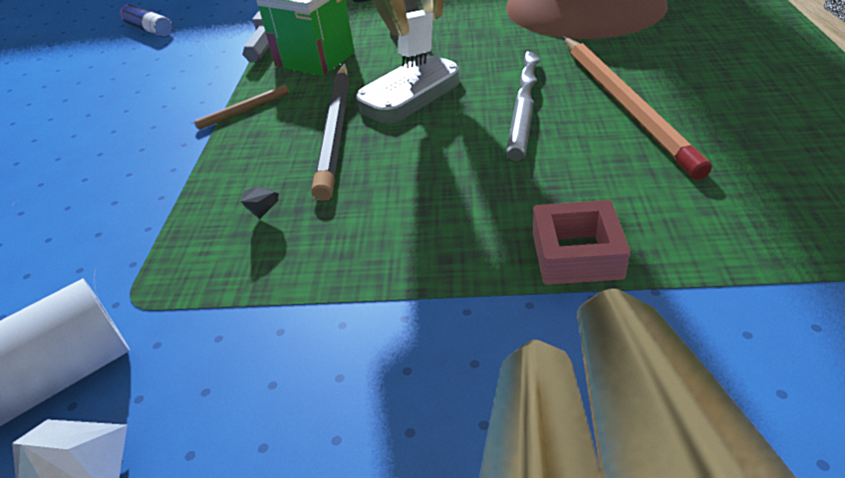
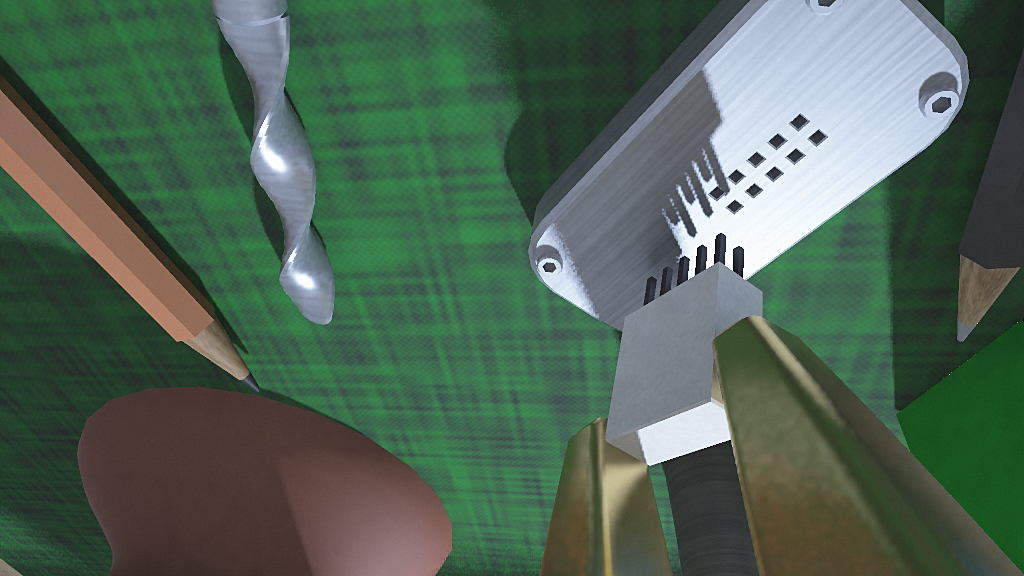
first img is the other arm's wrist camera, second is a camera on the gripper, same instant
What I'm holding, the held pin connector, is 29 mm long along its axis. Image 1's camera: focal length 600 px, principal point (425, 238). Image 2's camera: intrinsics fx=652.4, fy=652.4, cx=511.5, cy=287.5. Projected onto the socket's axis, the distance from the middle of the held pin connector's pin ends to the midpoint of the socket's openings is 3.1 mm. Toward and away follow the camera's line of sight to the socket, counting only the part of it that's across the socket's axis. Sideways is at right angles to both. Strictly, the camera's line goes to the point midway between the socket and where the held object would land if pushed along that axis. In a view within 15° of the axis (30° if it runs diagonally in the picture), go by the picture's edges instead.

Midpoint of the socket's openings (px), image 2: (765, 166)

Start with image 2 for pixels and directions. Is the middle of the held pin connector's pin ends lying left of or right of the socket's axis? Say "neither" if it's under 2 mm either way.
Left
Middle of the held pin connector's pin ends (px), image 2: (693, 264)
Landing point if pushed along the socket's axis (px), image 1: (414, 70)
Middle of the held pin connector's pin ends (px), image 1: (414, 65)

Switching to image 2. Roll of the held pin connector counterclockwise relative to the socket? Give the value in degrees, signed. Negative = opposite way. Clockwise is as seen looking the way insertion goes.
0
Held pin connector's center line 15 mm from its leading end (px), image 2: (685, 346)
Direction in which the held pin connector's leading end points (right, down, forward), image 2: [0.24, -0.76, 0.61]
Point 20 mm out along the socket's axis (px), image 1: (393, 49)

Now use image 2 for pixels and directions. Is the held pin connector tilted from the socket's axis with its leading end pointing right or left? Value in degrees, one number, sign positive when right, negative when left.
10

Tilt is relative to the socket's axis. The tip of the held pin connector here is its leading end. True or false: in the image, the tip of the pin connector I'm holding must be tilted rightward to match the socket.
False

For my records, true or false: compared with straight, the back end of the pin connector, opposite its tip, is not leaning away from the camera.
False

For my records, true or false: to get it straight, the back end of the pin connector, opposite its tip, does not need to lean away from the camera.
True

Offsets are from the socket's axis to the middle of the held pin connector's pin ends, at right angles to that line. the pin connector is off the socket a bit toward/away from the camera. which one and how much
away, 11.8 mm

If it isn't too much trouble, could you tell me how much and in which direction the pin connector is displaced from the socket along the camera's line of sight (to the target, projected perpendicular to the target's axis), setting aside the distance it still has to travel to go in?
11.8 mm away from the camera
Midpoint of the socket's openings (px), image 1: (397, 83)
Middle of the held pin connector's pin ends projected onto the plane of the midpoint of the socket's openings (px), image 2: (691, 251)
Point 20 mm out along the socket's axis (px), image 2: (793, 258)
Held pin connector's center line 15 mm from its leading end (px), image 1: (415, 38)
